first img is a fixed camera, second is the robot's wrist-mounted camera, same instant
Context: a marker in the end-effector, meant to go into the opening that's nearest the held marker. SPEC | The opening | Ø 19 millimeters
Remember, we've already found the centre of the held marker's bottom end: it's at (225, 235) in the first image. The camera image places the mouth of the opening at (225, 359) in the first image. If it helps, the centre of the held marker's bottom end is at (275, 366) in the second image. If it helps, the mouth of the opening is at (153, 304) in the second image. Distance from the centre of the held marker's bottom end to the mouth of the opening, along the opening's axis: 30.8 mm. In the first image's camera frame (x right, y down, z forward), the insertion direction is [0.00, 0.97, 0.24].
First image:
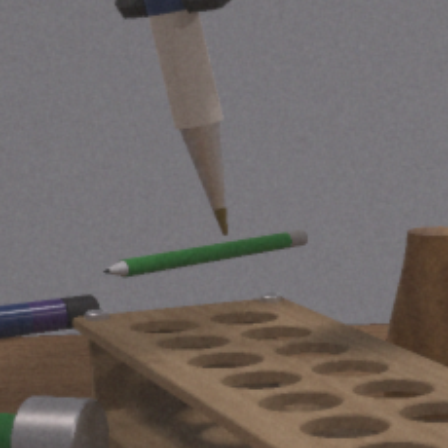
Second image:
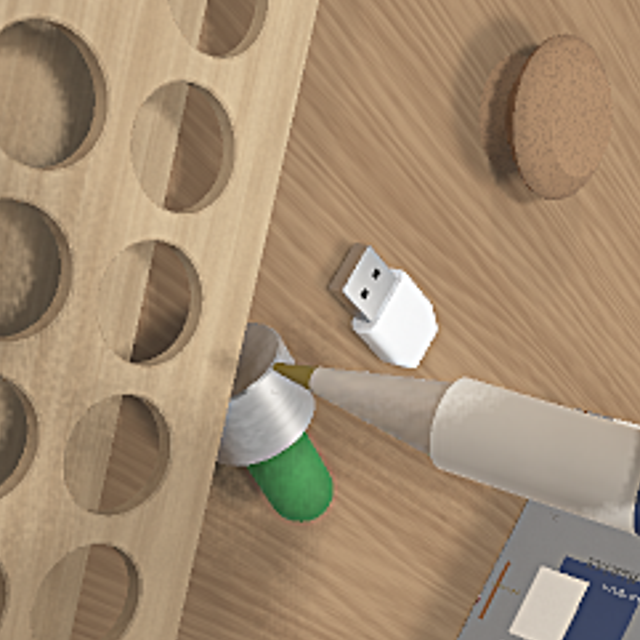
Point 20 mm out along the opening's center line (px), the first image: (222, 281)
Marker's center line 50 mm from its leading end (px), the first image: (178, 33)
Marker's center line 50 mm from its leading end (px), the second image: (613, 474)
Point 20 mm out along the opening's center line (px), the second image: (242, 328)
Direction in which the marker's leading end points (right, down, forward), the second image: [-0.88, -0.29, 0.38]
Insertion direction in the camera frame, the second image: [-0.80, -0.25, 0.55]
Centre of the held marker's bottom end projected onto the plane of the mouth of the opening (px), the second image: (133, 325)
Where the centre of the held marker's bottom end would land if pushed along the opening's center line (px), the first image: (230, 355)
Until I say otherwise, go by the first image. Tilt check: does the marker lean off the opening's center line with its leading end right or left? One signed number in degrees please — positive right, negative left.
11
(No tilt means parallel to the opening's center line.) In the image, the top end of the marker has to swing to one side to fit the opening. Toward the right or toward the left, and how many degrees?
Toward the right, 11°
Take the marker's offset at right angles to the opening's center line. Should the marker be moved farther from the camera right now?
No
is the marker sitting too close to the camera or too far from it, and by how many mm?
too far from the camera, 4.4 mm
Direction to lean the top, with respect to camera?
Away from the camera.
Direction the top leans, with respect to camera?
Toward the camera.
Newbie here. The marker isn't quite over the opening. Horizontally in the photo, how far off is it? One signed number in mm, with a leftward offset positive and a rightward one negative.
-1.3 mm
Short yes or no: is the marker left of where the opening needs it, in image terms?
No
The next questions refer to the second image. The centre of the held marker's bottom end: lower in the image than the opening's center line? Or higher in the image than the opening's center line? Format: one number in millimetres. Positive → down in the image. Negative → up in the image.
3.8
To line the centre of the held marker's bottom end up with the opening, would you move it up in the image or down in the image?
Up
